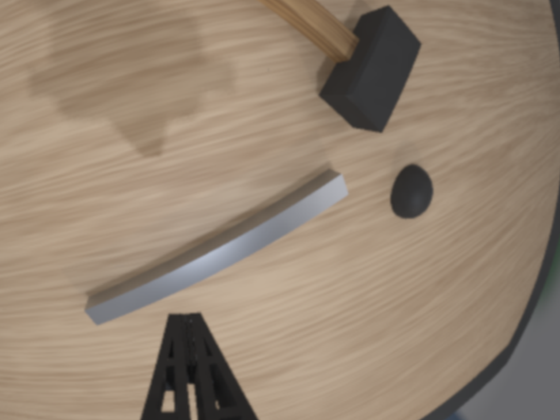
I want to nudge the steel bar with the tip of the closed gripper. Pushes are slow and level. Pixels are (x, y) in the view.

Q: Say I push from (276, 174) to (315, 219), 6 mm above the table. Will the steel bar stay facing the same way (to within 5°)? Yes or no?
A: No
